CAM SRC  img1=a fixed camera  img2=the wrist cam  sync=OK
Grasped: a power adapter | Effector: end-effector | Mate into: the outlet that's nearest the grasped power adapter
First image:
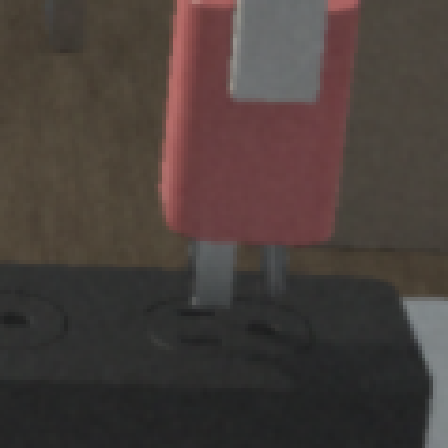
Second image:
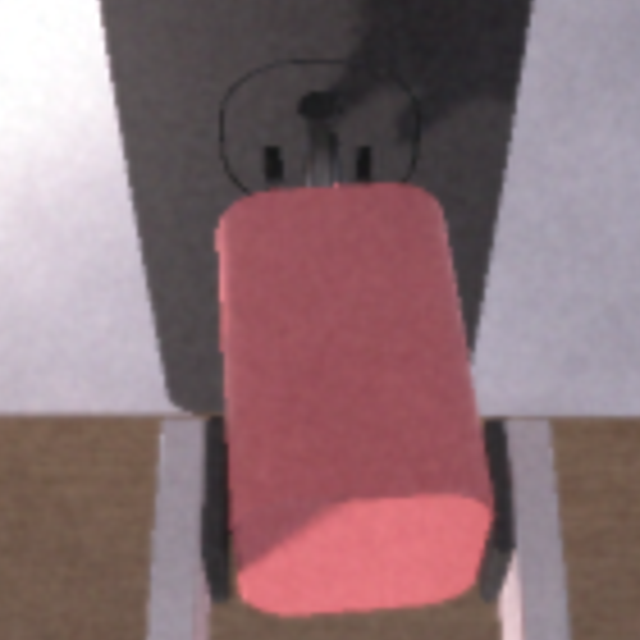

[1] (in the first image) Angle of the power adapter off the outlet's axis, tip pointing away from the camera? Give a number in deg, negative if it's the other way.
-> 5
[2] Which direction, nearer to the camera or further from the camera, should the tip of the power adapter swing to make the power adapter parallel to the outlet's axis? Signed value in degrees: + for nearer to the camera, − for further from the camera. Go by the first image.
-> 5
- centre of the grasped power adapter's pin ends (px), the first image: x=237, y=291
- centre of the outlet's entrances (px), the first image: x=228, y=327
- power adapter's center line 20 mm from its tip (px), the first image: x=248, y=186
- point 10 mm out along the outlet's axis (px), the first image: x=233, y=273
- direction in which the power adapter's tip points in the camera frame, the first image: [-0.08, 0.87, 0.48]
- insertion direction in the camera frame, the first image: [-0.07, 0.91, 0.41]
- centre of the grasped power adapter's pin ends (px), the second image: x=320, y=170
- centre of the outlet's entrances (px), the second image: x=319, y=138
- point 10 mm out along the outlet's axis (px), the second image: x=319, y=193
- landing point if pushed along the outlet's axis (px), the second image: x=320, y=134
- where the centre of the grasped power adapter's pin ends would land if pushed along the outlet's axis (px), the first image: x=234, y=327
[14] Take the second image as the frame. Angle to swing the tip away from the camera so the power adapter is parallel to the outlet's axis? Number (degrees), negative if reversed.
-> 0
